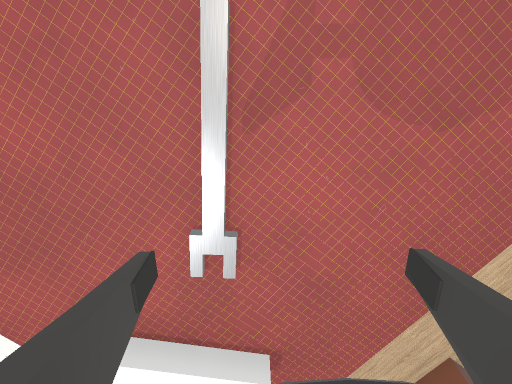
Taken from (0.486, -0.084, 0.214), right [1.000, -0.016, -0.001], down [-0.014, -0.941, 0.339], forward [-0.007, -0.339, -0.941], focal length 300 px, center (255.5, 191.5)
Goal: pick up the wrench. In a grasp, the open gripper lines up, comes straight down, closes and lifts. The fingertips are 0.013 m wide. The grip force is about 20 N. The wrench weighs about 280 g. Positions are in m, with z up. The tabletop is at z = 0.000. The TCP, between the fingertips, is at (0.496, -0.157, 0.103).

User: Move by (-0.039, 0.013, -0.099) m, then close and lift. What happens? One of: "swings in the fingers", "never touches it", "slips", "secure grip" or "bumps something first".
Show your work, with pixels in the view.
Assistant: Open fingertips: (143, 171) and (291, 170)
Their height above the table: 0.003 m
Way in: clear.
The fingers overlap it by 0.006 m from their tips.
Width at the pads: 0.016 m
Once gripped, the pads press on it head-on.
Weight: about 280 g
Center of mass: (214, 169), 0.002 m horizontally from the middle of where it's gripped
The pads can hold that.
Answer: secure grip

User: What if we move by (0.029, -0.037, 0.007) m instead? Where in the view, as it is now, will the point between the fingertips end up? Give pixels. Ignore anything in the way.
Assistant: (345, 340)

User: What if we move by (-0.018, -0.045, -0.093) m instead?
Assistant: (247, 245)

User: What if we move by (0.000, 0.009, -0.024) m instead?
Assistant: (277, 220)

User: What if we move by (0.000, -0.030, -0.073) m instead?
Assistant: (272, 241)
